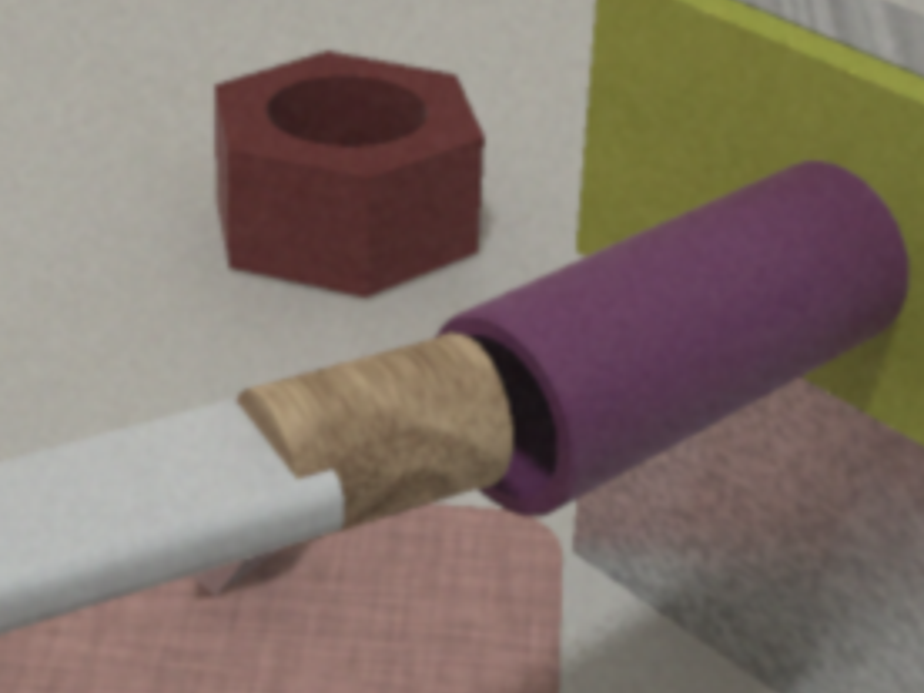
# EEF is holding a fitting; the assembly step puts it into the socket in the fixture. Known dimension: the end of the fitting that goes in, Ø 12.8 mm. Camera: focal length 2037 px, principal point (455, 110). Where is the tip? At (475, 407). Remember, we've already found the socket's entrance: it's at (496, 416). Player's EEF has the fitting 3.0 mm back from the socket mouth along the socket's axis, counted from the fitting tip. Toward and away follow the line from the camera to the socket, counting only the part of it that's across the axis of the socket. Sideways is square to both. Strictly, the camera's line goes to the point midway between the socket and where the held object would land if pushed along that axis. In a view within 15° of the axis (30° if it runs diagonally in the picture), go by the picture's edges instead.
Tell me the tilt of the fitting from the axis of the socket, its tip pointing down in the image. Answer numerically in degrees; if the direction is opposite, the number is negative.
8.8
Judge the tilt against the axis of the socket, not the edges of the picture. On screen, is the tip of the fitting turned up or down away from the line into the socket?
down
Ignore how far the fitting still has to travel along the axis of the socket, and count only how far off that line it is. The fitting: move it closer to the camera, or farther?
Farther
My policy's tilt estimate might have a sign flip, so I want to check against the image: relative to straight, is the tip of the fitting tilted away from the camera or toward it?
The tip is tilted toward the camera.
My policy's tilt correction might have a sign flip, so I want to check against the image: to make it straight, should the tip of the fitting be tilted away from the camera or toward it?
The tip should be tilted away from the camera.
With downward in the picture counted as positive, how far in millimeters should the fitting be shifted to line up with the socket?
+1 mm
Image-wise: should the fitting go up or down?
Down
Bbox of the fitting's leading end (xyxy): [439, 336, 512, 479]
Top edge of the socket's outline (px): (458, 338)
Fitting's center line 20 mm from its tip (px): (252, 472)
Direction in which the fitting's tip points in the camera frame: [0.87, -0.19, 0.45]
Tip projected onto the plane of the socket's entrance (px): (501, 394)
